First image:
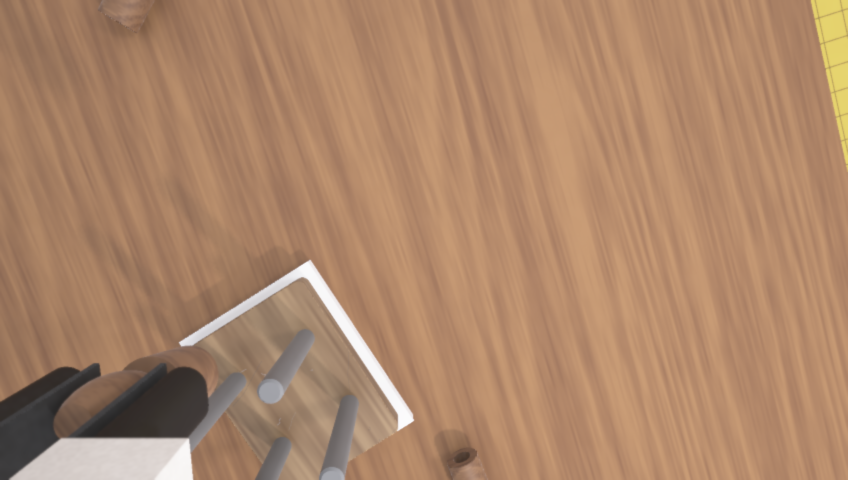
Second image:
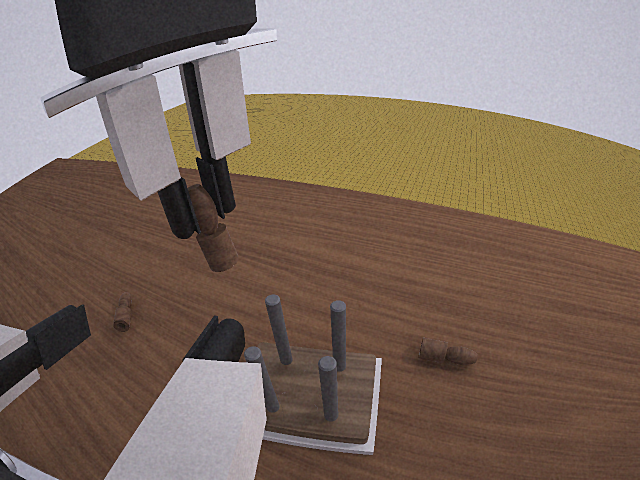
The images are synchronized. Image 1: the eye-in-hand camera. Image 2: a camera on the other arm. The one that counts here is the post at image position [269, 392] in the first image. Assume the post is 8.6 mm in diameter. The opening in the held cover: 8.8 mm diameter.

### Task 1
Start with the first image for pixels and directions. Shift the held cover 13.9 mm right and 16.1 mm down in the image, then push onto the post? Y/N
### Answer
No. Swing the held cover's rear end 3° right and 9° down in the image, pivoting on its leading end. Then make that move, and slide it straight on.
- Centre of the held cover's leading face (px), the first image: [189, 375]
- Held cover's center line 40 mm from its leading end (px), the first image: [85, 418]
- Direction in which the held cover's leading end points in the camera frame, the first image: [0.00, 0.06, 1.00]
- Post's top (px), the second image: [272, 298]
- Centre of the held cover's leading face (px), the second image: [224, 262]
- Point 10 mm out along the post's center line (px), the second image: [269, 285]
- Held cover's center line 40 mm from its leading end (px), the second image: [195, 193]
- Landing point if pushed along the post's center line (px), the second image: [235, 298]
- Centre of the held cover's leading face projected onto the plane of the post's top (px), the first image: [224, 345]
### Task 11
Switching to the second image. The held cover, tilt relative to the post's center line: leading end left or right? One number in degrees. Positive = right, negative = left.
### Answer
7
